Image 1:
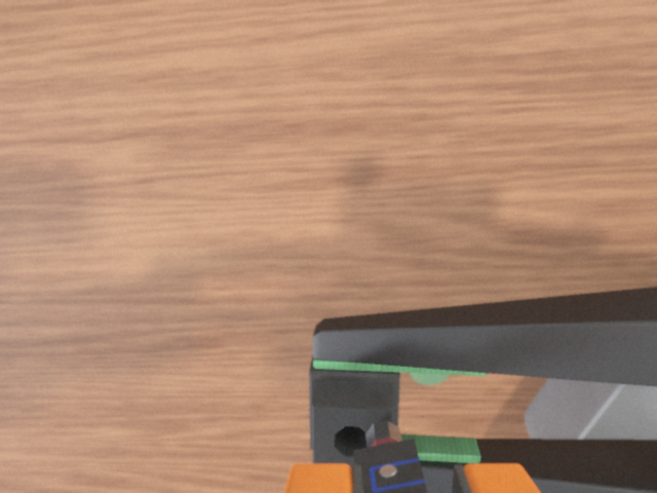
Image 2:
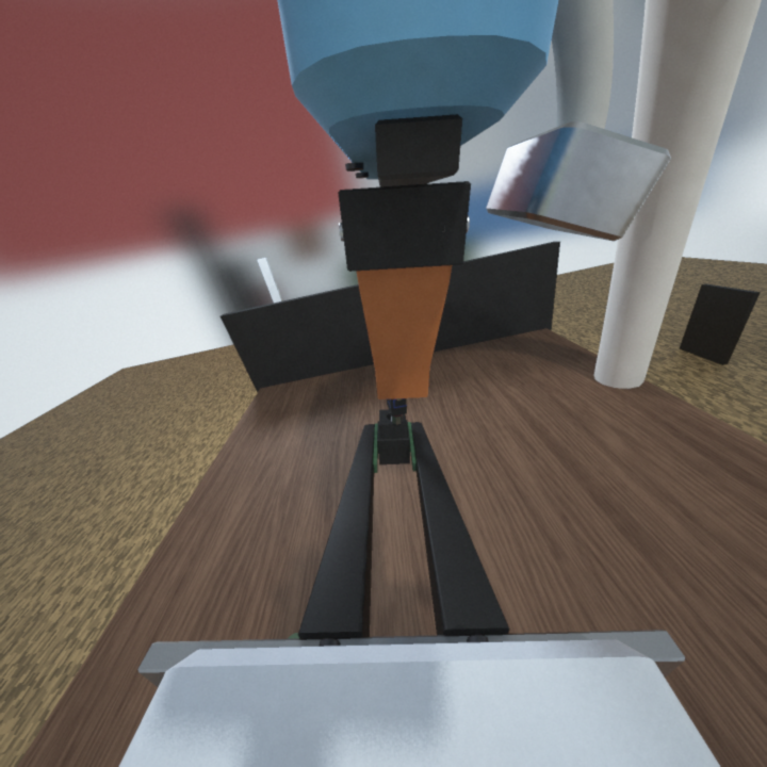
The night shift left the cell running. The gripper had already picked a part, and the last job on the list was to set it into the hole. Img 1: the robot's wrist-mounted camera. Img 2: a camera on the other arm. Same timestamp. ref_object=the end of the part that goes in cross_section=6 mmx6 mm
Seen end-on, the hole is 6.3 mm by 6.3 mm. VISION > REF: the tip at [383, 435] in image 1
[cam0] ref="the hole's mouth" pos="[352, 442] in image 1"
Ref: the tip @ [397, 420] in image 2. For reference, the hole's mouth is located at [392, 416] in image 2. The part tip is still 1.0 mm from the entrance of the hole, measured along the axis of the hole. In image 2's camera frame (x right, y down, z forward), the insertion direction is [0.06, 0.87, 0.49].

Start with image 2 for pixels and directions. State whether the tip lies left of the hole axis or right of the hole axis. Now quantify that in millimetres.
2 mm right
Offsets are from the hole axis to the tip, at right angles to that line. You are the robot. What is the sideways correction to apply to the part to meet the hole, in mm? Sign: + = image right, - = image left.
-2 mm
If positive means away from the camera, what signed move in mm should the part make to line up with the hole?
+6 mm
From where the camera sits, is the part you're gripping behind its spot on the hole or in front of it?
In front
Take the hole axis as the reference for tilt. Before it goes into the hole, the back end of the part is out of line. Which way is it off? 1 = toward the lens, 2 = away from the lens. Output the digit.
1
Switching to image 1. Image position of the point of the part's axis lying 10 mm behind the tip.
[389, 473]
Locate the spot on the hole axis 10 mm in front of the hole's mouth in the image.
[350, 479]
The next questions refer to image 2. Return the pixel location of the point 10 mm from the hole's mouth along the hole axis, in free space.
[391, 401]
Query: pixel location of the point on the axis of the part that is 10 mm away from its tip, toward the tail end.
[396, 405]
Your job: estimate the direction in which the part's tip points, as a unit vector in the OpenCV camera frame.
[0.05, 0.83, 0.55]
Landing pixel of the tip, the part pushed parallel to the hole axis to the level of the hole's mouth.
[397, 422]
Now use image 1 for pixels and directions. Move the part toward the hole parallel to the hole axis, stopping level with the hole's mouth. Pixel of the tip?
[383, 432]
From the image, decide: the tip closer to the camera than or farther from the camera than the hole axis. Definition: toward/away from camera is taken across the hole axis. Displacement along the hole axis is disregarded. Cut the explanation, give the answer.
Closer
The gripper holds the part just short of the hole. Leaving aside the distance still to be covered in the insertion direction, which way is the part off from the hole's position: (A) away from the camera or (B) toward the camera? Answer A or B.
B
